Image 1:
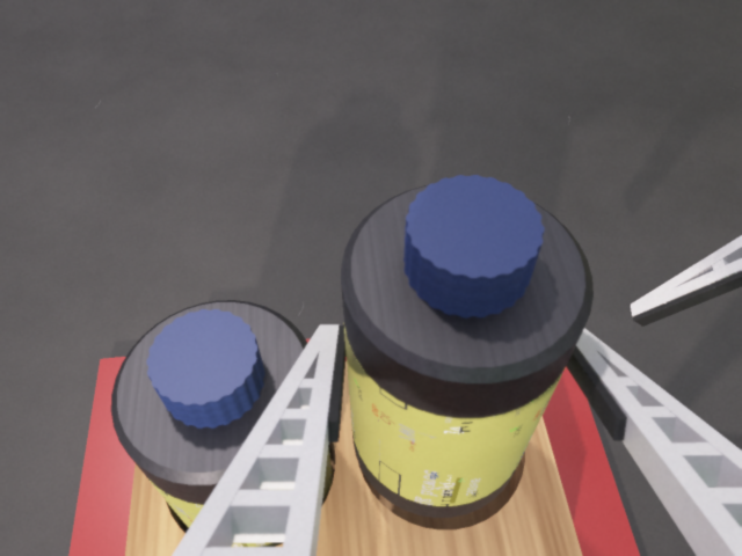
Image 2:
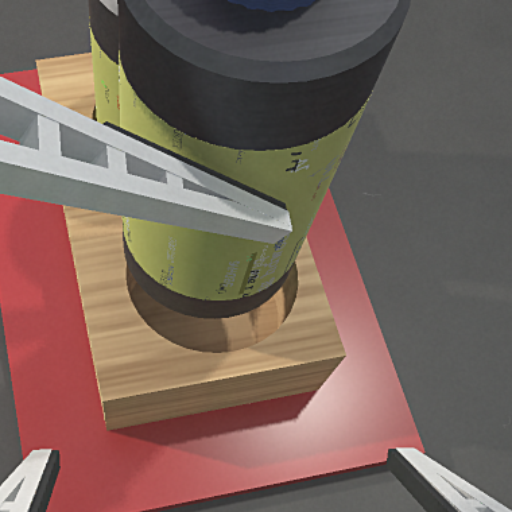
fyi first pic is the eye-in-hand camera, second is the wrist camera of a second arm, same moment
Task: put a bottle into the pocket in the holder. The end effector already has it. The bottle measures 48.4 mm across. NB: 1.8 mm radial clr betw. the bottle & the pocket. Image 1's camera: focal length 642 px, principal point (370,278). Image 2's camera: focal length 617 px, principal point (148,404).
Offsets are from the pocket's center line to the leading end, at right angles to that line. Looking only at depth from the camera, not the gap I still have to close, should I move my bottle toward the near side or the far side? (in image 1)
Toward the far side.
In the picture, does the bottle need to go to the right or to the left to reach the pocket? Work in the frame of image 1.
It needs to go to the right.
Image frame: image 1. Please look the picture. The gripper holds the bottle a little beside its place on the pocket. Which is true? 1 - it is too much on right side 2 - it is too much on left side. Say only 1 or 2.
2
